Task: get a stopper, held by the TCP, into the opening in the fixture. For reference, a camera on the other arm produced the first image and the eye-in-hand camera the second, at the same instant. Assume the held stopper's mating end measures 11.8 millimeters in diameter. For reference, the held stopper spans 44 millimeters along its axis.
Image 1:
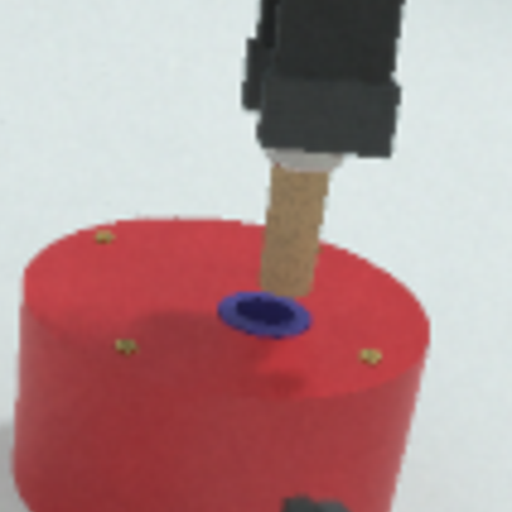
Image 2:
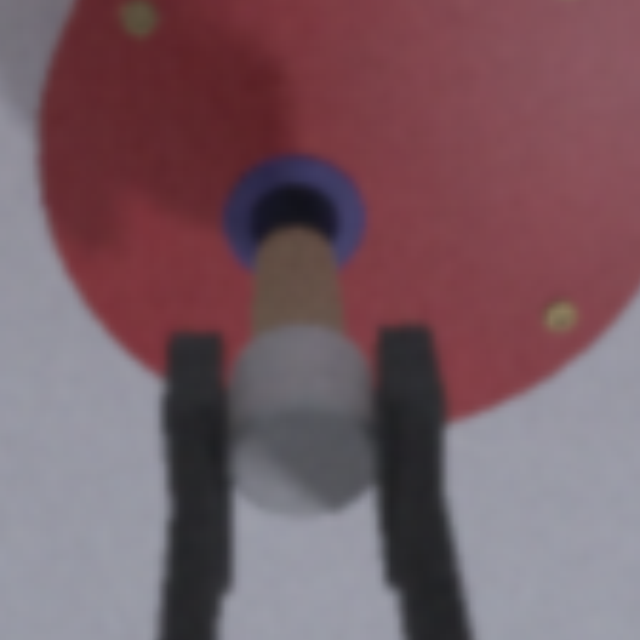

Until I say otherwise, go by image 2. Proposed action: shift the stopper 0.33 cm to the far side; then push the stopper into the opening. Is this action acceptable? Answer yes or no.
No. That move goes the wrong way. Move the stopper 0.33 cm to the near side. Then push it straight in.

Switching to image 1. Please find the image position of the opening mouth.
(265, 310)

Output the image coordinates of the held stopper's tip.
(284, 286)

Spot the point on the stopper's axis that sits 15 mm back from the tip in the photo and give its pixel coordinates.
(294, 220)

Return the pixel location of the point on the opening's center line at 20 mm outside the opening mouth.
(277, 223)

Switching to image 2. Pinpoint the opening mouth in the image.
(294, 224)

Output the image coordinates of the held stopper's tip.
(295, 265)

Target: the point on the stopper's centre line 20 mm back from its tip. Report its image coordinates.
(298, 344)

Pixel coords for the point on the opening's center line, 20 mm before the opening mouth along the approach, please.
(297, 296)

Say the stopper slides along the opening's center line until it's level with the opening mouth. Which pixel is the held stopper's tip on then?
(294, 245)

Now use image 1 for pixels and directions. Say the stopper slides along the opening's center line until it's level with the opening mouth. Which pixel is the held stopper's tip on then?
(280, 312)
